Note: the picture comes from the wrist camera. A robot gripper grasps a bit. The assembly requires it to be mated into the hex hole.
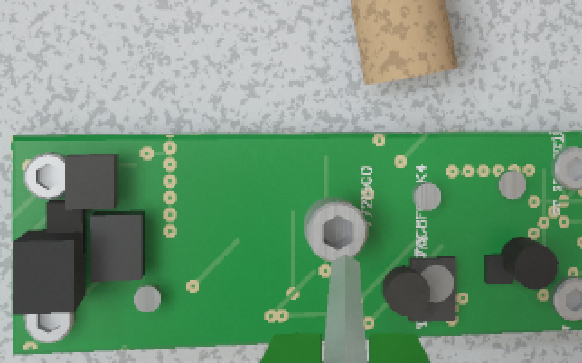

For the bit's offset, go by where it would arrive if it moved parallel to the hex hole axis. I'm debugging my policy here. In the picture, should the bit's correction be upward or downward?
Upward
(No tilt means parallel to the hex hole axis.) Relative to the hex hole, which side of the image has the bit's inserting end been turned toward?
Right
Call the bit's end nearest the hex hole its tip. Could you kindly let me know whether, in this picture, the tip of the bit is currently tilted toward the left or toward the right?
The tip is tilted toward the right.
